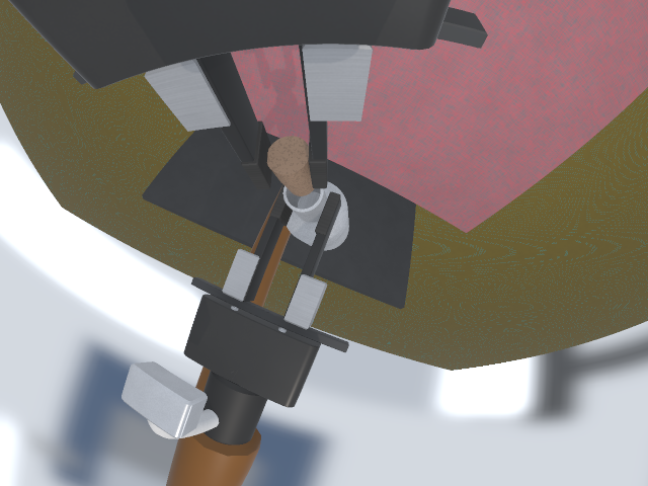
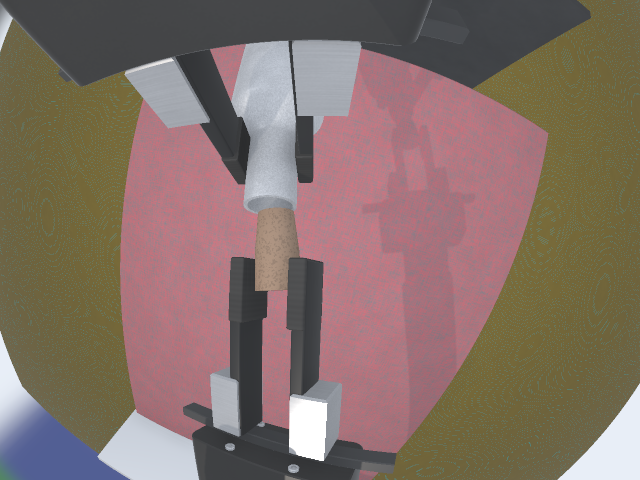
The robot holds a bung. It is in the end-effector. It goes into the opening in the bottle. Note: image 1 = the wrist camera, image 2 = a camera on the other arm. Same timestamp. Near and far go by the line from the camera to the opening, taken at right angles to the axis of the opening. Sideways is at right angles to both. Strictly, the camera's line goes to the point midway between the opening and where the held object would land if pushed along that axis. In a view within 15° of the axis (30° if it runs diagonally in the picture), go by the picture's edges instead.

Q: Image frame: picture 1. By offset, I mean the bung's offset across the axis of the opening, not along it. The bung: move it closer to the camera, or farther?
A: Closer
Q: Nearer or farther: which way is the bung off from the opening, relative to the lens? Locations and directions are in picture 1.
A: Farther
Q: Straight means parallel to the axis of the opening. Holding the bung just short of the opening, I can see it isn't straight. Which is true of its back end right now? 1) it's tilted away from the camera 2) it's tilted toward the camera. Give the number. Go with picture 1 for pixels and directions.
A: 1
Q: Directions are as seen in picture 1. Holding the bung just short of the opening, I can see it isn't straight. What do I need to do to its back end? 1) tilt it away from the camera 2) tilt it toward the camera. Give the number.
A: 2
